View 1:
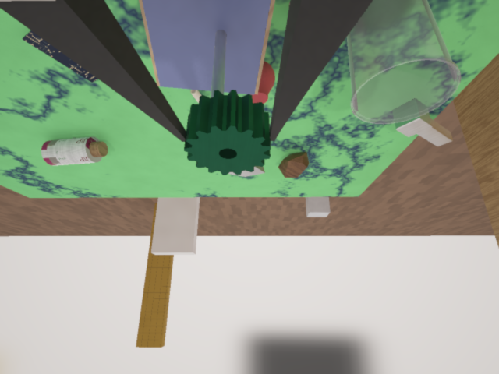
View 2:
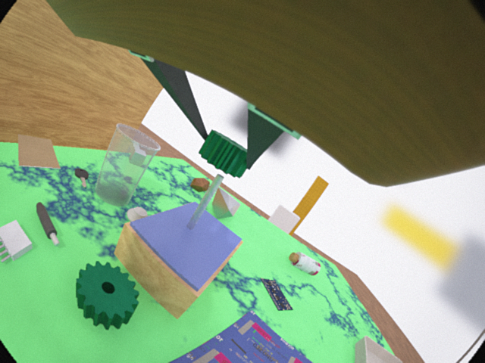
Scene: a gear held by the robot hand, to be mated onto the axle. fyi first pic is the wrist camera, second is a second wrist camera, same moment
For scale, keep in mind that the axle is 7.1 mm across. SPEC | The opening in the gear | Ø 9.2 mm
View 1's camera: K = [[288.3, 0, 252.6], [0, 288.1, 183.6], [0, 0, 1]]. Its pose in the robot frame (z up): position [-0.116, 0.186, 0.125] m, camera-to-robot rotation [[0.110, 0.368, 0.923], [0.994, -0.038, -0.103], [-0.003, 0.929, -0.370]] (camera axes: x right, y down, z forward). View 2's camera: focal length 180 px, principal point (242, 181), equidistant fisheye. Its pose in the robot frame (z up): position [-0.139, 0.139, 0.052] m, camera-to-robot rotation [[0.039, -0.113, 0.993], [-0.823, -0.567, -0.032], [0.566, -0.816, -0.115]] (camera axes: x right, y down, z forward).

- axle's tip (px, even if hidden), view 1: (216, 105)
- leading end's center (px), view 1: (229, 120)
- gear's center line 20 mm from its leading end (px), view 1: (228, 150)
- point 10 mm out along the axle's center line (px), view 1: (215, 119)
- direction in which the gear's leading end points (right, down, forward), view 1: [-0.01, -0.88, 0.48]
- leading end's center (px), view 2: (220, 164)
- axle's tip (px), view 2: (220, 175)
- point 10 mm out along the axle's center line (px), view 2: (227, 165)
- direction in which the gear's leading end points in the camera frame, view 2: [-0.54, 0.81, 0.23]
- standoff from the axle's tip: 7.1 mm
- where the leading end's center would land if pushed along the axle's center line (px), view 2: (215, 170)
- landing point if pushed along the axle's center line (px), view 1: (229, 110)
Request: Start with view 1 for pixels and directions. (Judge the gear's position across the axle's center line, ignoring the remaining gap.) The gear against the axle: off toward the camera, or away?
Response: away
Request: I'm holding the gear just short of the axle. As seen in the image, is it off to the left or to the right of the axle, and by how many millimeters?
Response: To the right, 7.2 mm
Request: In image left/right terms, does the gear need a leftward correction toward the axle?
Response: Yes
